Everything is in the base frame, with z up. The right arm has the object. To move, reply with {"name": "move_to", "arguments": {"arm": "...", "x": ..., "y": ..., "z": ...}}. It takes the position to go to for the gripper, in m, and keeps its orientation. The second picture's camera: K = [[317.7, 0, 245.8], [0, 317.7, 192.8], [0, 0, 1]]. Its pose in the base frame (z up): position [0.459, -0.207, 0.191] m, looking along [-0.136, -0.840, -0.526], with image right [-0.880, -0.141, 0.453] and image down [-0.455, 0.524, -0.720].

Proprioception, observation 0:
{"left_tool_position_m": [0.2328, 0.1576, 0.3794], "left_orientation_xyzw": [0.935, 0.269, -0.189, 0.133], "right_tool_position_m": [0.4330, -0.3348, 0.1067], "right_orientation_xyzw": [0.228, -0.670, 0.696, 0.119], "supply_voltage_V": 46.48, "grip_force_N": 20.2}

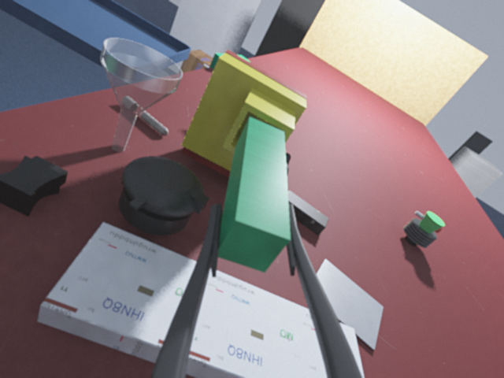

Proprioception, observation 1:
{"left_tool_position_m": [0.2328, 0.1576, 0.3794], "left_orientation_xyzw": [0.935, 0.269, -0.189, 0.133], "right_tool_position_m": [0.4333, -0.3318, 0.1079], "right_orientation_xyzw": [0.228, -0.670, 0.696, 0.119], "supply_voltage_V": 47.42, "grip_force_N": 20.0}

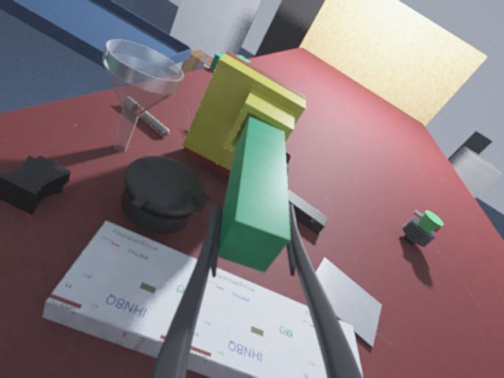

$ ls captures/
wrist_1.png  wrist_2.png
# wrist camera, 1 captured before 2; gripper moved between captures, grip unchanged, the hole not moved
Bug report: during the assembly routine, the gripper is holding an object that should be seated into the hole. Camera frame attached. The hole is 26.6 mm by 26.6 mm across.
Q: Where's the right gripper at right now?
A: [0.4333, -0.3318, 0.1079]

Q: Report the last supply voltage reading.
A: 47.42 V
